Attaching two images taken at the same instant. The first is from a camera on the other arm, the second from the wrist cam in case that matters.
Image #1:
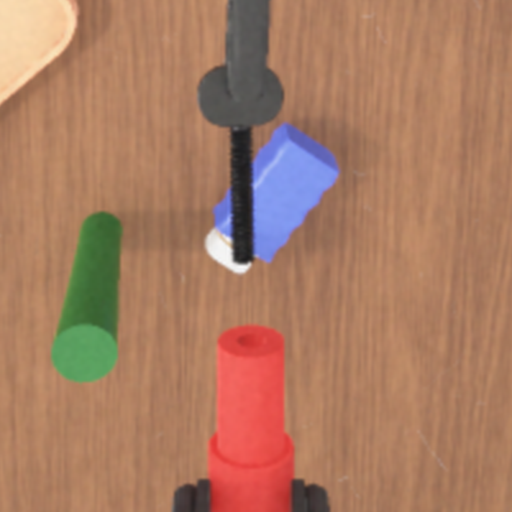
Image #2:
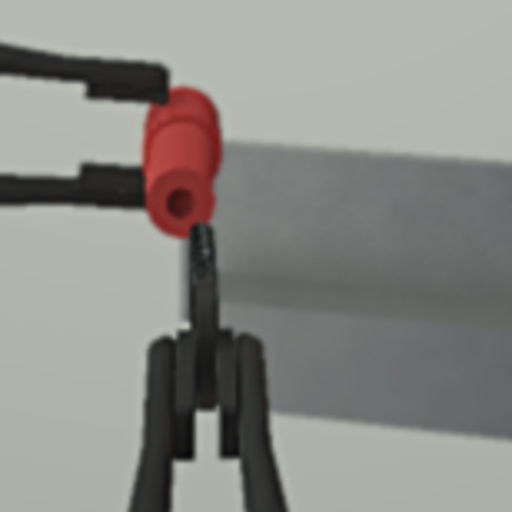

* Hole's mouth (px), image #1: [251, 340]
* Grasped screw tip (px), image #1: [243, 260]
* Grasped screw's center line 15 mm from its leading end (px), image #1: [241, 168]
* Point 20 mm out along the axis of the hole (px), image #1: [251, 216]
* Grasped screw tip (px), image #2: [200, 234]
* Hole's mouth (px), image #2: [180, 203]
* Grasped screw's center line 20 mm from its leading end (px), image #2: [203, 312]
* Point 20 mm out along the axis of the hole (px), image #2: [178, 274]
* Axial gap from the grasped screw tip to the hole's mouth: 11.7 mm
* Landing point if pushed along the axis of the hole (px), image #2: [200, 196]
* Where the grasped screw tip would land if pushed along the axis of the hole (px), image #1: [242, 331]
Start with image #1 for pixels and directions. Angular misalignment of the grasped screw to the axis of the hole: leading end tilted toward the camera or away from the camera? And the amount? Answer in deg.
1 degree toward
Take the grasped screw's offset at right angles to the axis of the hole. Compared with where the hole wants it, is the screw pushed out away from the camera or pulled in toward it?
Pushed out
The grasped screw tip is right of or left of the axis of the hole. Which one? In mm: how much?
1.3 mm left
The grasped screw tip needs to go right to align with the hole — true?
Yes
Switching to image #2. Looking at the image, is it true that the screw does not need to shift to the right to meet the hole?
Yes
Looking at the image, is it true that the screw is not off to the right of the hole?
No
